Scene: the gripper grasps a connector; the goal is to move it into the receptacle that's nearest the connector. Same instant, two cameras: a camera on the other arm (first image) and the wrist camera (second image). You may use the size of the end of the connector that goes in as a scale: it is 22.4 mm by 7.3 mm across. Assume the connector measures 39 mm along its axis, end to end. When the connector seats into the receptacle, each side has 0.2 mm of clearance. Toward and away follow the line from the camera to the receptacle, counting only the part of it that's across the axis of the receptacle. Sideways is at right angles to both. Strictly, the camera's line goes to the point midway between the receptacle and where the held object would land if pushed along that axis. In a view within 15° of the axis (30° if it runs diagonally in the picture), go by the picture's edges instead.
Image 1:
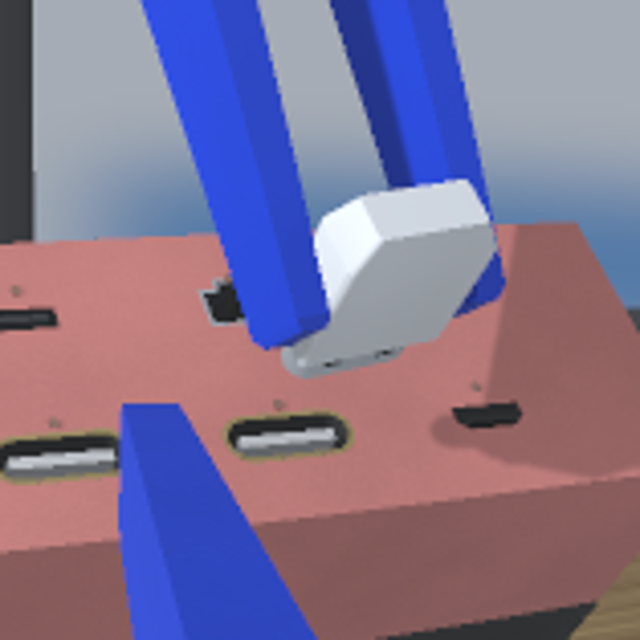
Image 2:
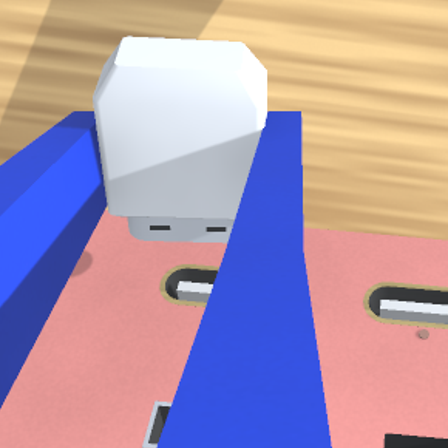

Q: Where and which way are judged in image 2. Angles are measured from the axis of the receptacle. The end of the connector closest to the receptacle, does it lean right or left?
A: It leans left.

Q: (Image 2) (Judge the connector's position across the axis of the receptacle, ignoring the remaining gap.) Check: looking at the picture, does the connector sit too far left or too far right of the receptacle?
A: Too far left

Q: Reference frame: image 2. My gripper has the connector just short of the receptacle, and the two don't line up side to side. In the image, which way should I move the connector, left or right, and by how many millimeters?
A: Right, 3.9 mm

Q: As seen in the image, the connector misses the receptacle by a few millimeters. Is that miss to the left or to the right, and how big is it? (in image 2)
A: To the left, 3.9 mm

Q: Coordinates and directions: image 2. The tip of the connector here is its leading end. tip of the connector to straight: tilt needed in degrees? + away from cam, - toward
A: +5.6°

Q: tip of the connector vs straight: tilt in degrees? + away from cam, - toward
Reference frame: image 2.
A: -5.6°

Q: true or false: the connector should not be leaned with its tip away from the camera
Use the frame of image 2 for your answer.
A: false

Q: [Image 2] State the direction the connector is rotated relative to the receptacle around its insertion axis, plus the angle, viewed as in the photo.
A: counterclockwise, 6.7°

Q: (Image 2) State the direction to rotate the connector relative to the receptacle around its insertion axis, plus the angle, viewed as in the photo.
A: clockwise, 6.7°

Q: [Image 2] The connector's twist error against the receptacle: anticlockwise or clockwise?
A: The twist error is anticlockwise.
